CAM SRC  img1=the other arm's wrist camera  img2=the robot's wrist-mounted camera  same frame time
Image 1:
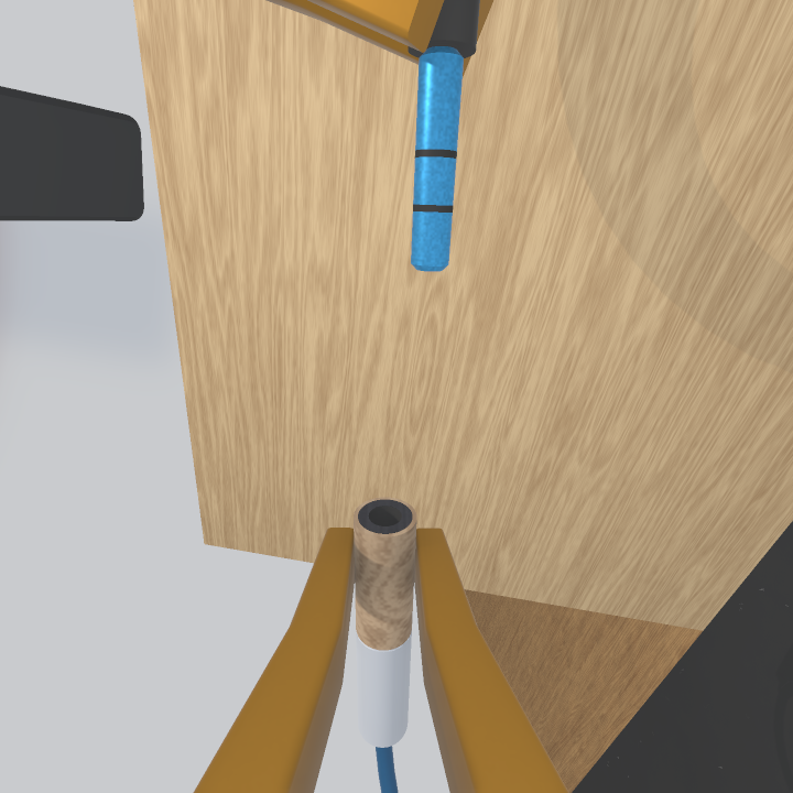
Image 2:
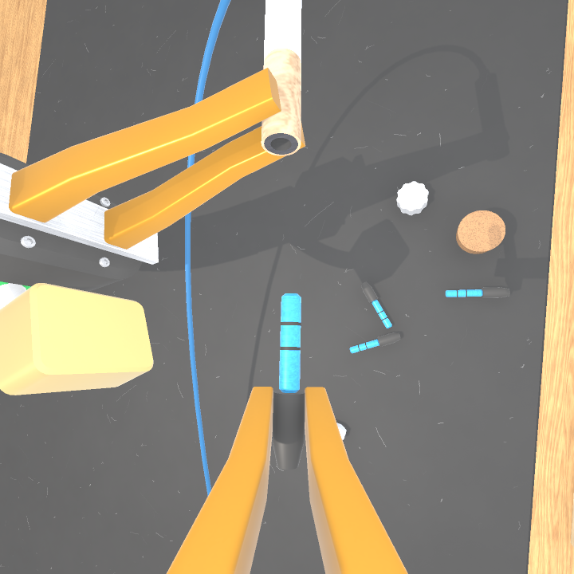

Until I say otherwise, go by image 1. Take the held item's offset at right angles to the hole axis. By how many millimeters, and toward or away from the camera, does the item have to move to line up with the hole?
1 mm toward the camera.
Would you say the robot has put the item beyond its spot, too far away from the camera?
Yes
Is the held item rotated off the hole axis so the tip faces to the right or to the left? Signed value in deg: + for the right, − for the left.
-1
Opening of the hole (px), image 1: [385, 515]
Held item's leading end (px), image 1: [429, 269]
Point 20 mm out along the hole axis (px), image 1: [386, 429]
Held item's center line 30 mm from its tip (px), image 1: [441, 51]
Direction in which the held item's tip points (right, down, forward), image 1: [-0.03, 0.92, 0.40]
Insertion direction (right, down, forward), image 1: [-0.02, 0.92, 0.38]
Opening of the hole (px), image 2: [281, 144]
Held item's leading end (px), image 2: [291, 294]
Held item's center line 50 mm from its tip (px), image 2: [287, 463]
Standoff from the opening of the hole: 49 mm
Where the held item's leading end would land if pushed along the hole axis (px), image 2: [292, 154]
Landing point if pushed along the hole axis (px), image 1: [418, 512]
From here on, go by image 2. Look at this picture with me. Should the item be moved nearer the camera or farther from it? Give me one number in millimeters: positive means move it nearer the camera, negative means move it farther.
+6 mm
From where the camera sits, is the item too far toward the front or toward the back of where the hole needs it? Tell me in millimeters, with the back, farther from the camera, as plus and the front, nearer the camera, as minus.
+6 mm
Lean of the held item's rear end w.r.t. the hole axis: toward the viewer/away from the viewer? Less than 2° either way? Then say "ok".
ok
